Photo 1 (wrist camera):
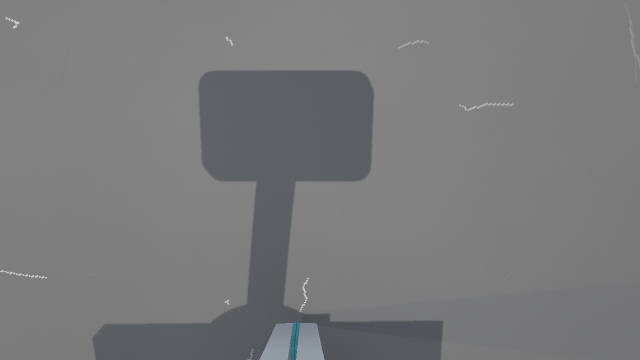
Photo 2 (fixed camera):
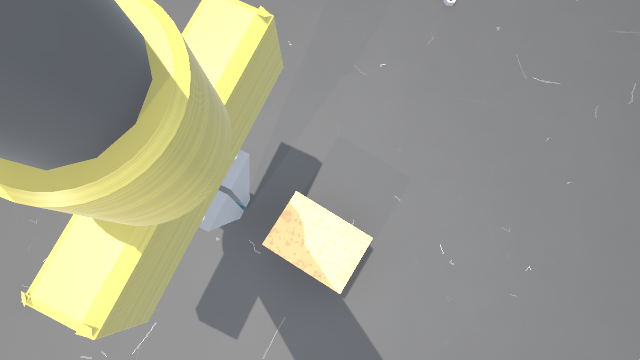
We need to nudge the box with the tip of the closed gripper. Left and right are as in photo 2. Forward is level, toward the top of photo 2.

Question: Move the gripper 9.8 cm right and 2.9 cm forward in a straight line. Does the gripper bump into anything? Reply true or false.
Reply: true
